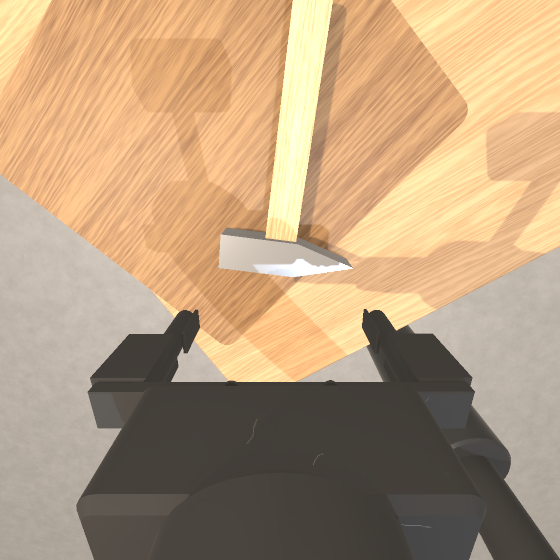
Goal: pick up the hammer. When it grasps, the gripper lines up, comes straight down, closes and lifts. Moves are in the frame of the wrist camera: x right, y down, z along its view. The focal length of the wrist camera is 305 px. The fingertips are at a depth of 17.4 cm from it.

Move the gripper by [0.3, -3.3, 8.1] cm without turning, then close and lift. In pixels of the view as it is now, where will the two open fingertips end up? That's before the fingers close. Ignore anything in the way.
[228, 266] and [340, 266]

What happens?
A finger hits the hammer on the way in.

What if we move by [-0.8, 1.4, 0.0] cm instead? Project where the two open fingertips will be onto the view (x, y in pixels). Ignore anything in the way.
[185, 343] and [348, 342]

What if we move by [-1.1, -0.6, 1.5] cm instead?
[188, 305] and [339, 305]

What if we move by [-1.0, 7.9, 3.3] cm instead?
[197, 428] and [334, 428]

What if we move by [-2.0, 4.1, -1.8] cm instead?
[151, 403] and [333, 403]

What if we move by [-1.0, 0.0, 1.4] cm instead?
[189, 315] and [340, 315]

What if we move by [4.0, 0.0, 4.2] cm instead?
[271, 311] and [402, 310]

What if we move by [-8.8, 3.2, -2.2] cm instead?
[11, 388] and [197, 388]
